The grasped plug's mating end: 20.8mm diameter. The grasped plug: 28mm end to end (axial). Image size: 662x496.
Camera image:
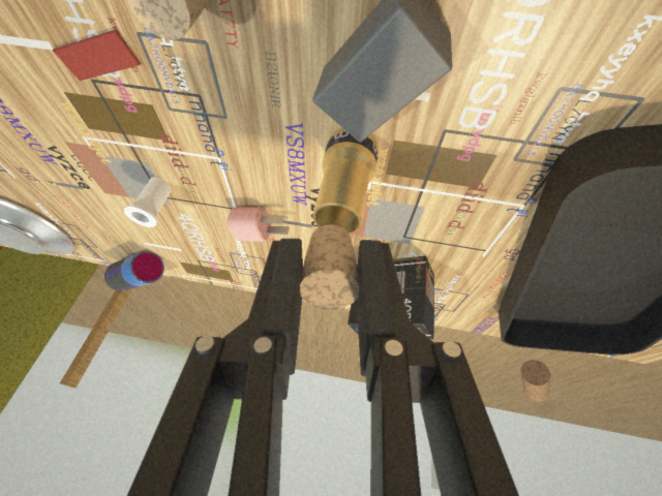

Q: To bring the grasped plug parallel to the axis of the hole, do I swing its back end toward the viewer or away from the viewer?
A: away
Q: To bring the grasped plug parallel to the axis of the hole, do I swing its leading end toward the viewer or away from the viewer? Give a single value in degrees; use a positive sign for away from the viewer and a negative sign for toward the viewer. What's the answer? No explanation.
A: -16
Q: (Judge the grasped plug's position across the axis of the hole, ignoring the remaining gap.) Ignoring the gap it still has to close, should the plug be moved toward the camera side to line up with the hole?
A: No
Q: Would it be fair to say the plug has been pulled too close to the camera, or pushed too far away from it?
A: pulled
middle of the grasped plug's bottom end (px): (330, 241)
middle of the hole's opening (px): (337, 220)
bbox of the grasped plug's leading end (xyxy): [310, 224, 351, 255]
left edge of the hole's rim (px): (315, 215)
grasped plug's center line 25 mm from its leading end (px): (329, 284)
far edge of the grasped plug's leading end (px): (328, 255)
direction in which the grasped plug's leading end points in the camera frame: [0.01, -0.66, 0.75]
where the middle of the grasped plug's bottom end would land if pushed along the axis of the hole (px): (337, 212)
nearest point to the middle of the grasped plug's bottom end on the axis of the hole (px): (330, 249)
